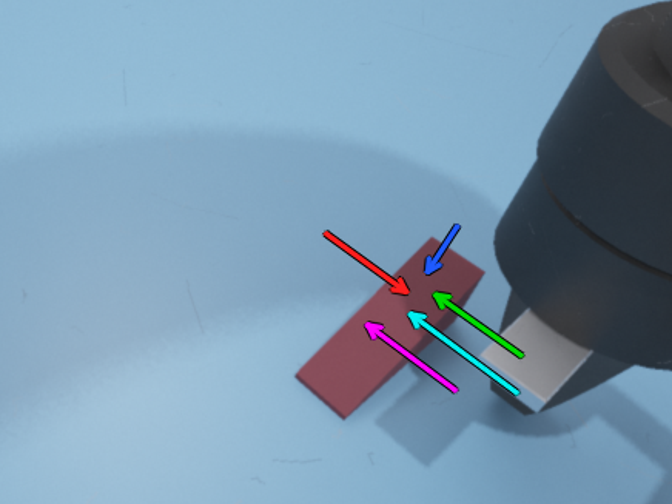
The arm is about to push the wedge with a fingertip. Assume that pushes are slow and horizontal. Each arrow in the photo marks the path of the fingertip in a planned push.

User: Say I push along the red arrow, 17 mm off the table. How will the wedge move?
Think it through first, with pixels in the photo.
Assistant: The push goes from (326, 233) to (406, 291).
In the photo, it goes mostly right.
The center of mass is at (401, 319). Projected to the push's height, it's at (406, 309).
The push's line passes above the center of mass.
Pushing right, above the center of mass, turns it clockwise.
Answer: It slides, and turns clockwise by about 15° (seen from above).
